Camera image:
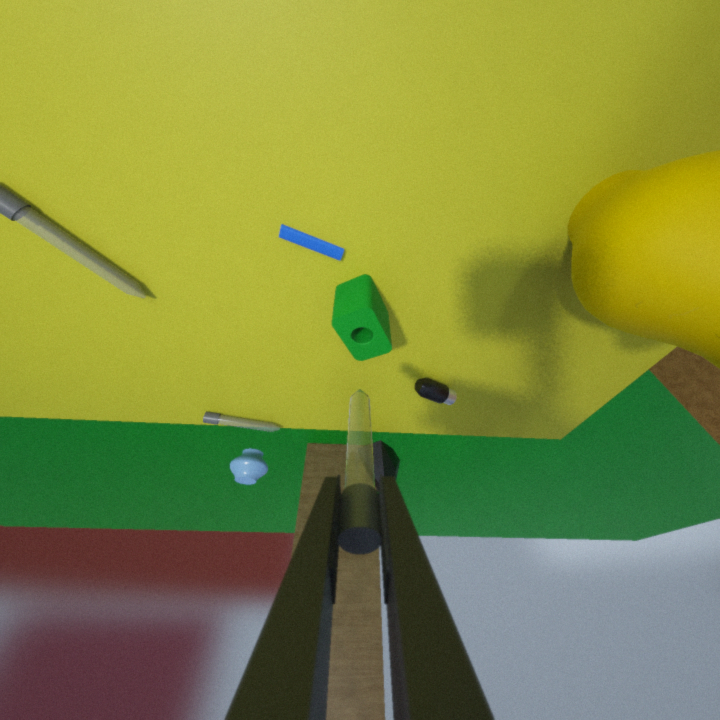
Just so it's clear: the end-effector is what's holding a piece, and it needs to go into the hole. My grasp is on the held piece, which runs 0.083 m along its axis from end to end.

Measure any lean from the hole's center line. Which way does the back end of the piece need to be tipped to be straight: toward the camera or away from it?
The back end needs to be tipped away from the camera.
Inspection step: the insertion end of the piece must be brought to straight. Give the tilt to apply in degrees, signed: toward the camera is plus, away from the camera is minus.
22°
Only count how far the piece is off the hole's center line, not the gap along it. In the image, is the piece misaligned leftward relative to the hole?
Yes
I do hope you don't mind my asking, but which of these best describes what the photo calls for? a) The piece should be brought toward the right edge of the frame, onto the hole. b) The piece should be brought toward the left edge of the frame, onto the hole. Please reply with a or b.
a
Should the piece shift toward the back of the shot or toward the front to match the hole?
Toward the front
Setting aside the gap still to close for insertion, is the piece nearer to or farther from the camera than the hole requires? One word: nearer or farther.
farther
